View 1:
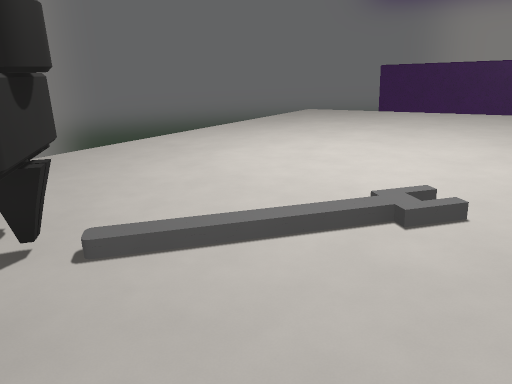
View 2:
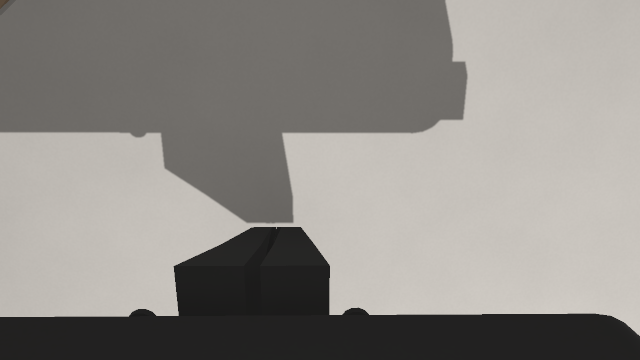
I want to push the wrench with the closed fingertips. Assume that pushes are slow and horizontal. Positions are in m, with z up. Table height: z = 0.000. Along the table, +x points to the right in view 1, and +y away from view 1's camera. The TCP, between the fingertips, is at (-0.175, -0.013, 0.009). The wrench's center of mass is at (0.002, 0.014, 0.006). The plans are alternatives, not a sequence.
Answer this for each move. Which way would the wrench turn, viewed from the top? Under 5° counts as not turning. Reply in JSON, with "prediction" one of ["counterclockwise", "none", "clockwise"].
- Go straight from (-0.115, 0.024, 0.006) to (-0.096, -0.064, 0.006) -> {"prediction": "counterclockwise"}
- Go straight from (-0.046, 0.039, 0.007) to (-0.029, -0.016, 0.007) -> {"prediction": "counterclockwise"}
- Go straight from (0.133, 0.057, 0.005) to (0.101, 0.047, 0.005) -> {"prediction": "none"}
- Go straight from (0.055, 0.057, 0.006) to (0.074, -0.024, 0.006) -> {"prediction": "clockwise"}
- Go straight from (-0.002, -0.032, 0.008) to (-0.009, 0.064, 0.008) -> {"prediction": "clockwise"}
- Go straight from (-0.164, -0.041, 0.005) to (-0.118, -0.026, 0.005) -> {"prediction": "none"}
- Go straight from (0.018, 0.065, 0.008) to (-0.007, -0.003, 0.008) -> {"prediction": "none"}
